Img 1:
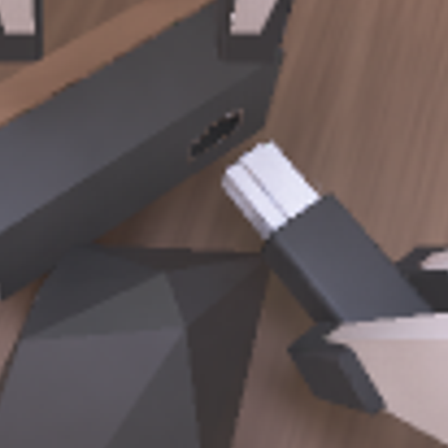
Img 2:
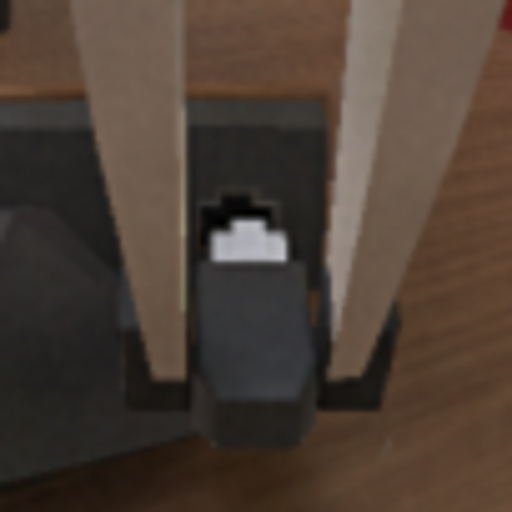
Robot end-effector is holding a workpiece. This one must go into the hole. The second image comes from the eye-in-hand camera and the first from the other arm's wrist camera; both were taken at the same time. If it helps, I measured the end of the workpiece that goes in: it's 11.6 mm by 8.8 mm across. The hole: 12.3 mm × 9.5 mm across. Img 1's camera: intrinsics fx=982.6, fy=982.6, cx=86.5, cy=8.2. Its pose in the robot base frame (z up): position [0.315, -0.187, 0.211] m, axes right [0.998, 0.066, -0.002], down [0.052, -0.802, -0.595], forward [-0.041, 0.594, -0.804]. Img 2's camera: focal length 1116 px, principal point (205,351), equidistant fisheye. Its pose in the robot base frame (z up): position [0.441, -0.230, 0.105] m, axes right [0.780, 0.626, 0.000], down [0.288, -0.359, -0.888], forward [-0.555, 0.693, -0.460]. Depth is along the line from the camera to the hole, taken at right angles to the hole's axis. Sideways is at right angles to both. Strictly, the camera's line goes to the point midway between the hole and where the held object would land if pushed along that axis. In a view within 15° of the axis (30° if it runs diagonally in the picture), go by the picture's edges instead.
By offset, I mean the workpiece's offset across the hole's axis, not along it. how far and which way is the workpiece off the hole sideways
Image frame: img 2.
1.5 mm right
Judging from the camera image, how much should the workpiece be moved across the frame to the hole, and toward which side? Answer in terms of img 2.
1.5 mm toward the left
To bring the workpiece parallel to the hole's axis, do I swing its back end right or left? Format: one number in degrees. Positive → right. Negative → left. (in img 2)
1
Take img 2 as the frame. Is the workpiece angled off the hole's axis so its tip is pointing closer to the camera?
yes
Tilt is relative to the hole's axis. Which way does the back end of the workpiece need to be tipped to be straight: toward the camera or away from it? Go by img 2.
The back end needs to be tipped toward the camera.
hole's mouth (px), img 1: (215,135)
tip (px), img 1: (245,162)
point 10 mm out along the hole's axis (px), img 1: (247,172)
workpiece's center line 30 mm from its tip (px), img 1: (347,286)
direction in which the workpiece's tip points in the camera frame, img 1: [-0.56, -0.70, 0.44]
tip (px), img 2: (247,249)
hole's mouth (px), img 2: (237,225)
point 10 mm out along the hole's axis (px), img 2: (238,247)
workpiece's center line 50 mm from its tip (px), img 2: (257,423)
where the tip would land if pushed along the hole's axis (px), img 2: (246,233)
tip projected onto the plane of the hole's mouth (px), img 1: (220,135)
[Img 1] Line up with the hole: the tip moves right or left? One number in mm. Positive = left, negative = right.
0.9
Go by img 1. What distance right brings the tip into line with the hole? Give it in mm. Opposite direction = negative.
-0.9
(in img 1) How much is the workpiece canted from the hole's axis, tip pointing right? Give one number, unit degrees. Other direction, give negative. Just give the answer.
2
